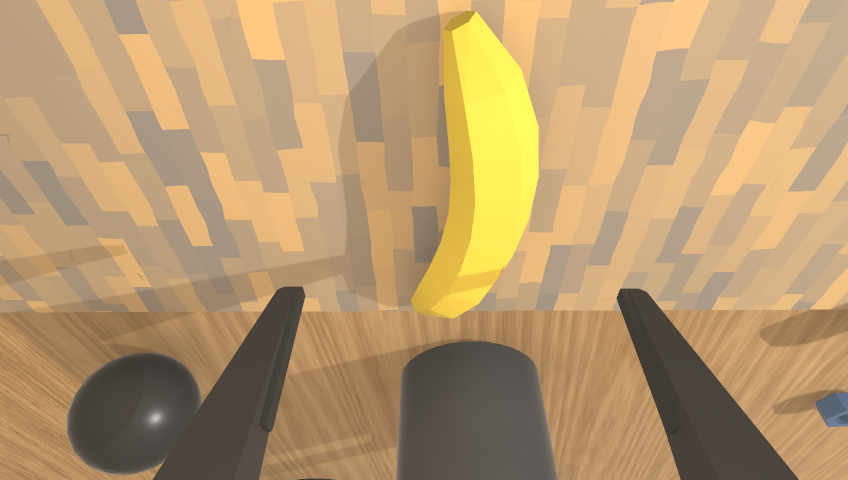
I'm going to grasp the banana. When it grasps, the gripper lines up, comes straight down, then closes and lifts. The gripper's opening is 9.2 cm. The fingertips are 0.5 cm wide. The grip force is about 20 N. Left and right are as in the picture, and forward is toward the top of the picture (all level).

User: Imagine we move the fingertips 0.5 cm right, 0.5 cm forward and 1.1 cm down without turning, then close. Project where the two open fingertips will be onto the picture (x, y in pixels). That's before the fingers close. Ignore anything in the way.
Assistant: [323, 251] and [627, 253]

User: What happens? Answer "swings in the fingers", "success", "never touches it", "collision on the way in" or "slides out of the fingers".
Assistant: never touches it
